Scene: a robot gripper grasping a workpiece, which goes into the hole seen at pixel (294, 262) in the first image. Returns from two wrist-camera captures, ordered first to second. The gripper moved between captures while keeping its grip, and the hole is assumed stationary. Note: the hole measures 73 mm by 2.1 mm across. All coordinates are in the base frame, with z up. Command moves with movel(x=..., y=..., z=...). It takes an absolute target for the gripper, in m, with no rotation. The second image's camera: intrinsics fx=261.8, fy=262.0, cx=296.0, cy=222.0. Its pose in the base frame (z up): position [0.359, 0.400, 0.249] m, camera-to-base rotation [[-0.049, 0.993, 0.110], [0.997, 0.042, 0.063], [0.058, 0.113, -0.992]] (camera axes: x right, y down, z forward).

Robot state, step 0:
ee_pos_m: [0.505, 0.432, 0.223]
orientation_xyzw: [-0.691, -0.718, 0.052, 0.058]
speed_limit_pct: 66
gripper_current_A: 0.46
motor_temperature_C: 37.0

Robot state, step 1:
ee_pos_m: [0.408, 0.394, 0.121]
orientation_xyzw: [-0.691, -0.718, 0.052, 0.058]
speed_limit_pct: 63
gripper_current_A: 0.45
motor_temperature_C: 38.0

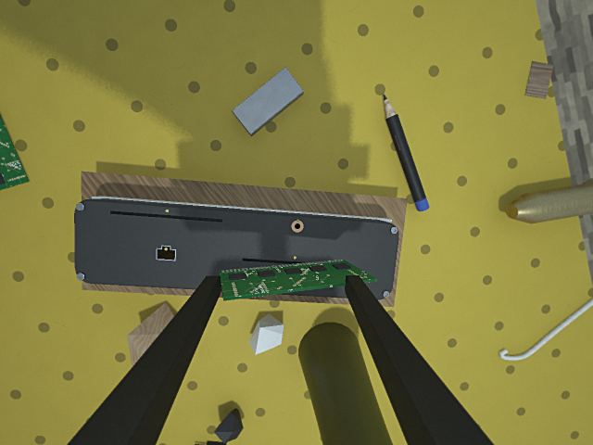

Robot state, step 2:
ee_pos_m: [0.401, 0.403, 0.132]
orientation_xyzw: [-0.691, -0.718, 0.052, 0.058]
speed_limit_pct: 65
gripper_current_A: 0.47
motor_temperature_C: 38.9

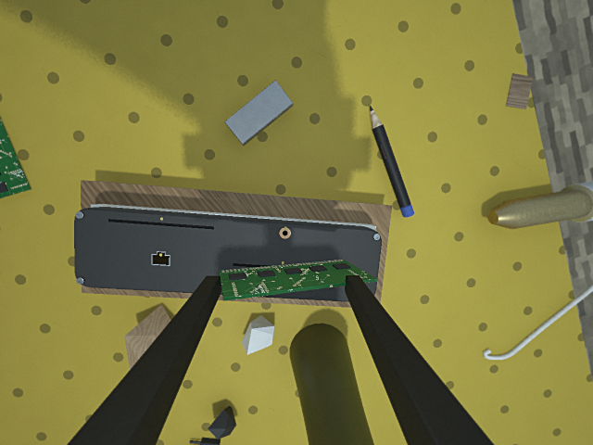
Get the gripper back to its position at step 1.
movel(x=0.408, y=0.394, z=0.121)
